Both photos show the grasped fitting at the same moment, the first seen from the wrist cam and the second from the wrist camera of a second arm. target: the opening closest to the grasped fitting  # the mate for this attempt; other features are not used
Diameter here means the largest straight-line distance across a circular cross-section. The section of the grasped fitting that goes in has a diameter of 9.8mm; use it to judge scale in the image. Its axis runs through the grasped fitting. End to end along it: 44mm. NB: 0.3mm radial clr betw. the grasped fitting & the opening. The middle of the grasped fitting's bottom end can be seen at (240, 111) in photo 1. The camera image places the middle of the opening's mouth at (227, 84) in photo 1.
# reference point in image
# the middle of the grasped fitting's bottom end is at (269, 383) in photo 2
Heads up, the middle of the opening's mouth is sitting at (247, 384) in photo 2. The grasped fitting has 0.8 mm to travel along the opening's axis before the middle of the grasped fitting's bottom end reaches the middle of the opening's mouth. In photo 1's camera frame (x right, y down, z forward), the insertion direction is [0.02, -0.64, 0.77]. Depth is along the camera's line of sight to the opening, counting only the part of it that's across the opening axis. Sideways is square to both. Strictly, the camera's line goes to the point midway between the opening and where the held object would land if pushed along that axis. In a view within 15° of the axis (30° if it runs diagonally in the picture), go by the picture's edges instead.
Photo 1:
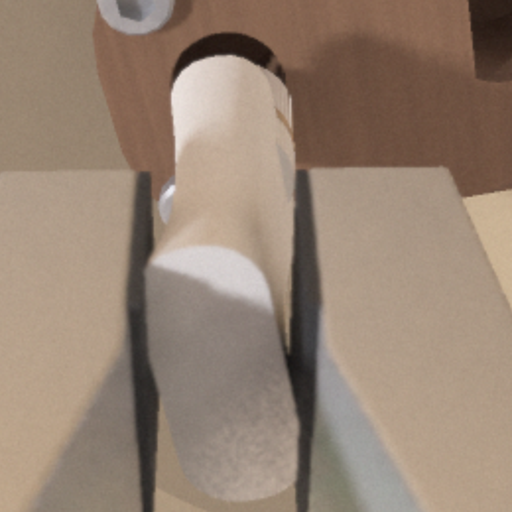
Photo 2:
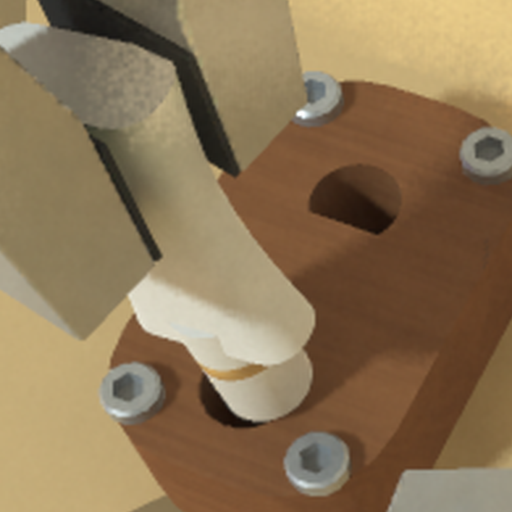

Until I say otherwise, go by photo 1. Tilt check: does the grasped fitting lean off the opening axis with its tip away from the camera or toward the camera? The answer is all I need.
Away

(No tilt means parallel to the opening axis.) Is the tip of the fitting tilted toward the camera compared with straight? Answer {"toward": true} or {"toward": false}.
{"toward": false}

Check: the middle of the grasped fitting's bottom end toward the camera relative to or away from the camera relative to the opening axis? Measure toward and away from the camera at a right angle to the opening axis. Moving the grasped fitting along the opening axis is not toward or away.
Away

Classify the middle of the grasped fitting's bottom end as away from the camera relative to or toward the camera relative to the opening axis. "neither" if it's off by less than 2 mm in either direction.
Away
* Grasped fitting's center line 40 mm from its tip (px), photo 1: (224, 345)
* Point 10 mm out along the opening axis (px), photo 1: (228, 142)
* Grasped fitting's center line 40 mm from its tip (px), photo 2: (91, 111)
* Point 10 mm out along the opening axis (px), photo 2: (222, 331)
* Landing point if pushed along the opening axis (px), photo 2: (271, 387)
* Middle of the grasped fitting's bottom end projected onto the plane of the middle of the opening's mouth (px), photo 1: (240, 106)
